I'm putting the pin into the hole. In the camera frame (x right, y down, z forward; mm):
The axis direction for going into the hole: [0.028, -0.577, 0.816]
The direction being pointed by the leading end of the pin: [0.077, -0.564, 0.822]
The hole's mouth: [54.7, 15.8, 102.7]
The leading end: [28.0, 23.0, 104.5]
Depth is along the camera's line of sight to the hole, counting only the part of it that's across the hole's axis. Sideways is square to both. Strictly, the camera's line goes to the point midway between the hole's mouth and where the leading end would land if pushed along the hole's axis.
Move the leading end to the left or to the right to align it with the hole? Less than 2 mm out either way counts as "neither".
Right
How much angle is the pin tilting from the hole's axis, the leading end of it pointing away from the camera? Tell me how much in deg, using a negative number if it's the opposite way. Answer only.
2
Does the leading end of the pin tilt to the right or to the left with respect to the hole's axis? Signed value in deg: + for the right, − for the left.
2
